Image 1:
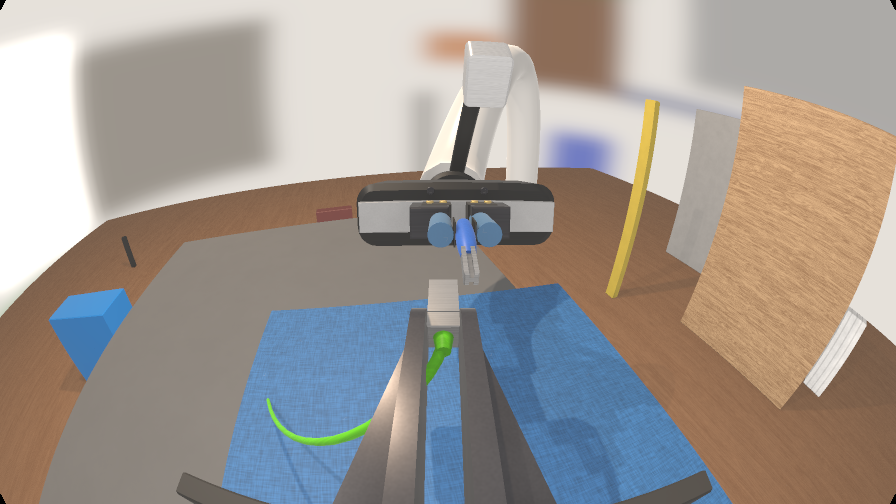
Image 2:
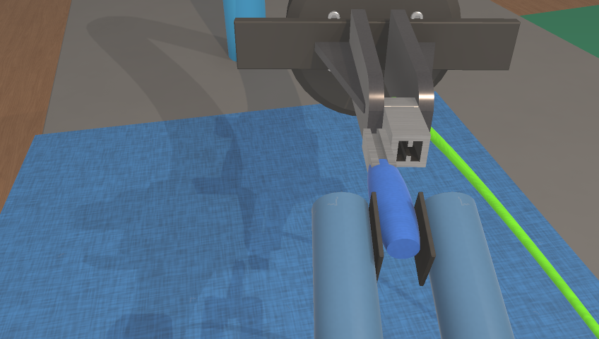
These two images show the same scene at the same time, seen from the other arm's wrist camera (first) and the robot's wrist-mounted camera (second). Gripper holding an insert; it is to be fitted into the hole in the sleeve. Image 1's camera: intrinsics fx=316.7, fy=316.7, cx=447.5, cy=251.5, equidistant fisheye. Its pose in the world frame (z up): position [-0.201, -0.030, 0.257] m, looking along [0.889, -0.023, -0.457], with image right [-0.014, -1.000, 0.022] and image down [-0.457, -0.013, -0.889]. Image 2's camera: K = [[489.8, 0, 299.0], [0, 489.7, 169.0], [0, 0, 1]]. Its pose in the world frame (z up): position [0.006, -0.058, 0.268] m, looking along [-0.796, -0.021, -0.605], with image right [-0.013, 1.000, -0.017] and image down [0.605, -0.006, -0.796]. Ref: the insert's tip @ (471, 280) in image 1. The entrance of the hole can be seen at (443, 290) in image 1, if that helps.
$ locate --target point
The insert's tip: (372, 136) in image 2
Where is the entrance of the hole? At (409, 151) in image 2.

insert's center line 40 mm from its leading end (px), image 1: (464, 227)
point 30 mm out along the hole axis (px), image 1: (443, 249)
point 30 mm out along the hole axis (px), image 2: (433, 221)
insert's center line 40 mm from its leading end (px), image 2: (398, 231)
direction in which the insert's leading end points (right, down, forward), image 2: [0.00, -0.53, 0.85]
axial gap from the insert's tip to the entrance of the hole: 0.2 mm
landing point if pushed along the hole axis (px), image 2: (372, 135)
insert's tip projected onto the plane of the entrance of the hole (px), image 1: (471, 280)

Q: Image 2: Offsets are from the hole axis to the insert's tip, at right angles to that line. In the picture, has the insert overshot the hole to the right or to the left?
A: It has overshot to the left.

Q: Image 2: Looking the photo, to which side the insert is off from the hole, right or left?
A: Left

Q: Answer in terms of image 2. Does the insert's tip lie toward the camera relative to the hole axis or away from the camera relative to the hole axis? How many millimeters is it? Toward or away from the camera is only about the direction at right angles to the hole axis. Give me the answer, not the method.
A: toward, 7.9 mm

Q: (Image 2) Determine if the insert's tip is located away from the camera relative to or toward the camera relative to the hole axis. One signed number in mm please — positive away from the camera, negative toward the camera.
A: -7.9

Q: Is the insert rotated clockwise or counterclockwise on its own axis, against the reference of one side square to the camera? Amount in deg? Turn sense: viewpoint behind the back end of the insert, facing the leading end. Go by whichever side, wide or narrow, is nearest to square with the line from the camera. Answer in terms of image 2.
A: clockwise, 18°

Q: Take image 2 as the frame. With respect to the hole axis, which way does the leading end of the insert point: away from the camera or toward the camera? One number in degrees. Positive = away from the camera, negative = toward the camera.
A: 1

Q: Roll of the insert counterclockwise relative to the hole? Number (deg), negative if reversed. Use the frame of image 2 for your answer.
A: 0

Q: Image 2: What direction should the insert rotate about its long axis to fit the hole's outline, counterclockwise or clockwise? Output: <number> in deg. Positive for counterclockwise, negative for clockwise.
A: 0

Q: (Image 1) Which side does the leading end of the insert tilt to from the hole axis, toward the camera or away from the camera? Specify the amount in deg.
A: away, 1°
